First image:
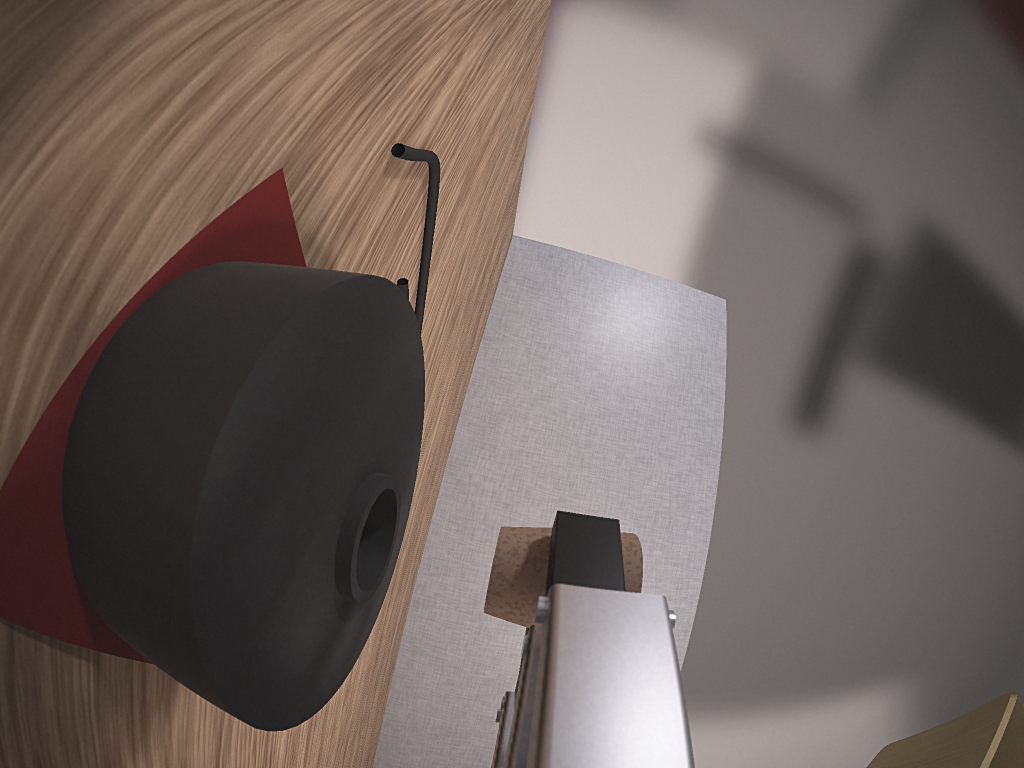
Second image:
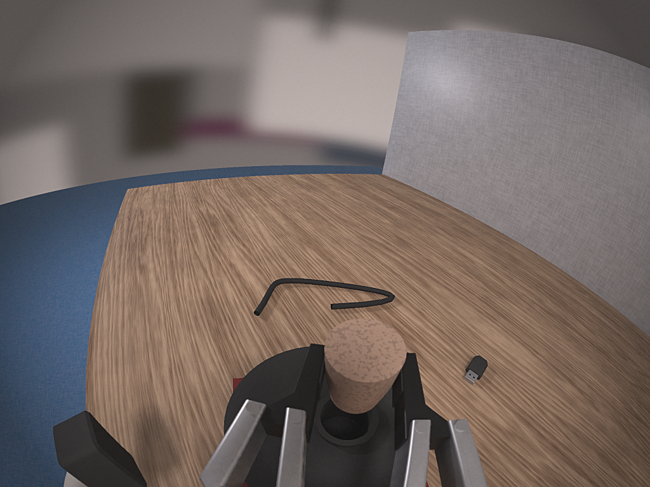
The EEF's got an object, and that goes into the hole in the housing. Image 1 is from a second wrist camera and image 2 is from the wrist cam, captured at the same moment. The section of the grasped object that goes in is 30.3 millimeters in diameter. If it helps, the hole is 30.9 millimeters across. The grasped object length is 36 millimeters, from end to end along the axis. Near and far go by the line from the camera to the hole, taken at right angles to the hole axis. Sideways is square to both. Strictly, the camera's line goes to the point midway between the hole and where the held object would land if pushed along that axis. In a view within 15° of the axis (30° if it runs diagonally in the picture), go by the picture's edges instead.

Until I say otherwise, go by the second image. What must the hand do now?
It's lined up and straight, so slide it straight in.
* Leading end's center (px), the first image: (492, 569)
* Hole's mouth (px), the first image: (378, 540)
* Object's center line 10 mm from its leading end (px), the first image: (529, 576)
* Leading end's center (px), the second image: (355, 391)
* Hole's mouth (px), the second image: (346, 416)
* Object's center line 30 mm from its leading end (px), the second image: (363, 357)
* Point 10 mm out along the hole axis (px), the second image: (349, 409)
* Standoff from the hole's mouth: 33 mm
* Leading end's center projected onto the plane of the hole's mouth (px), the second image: (347, 416)
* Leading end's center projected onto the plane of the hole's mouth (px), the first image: (378, 541)
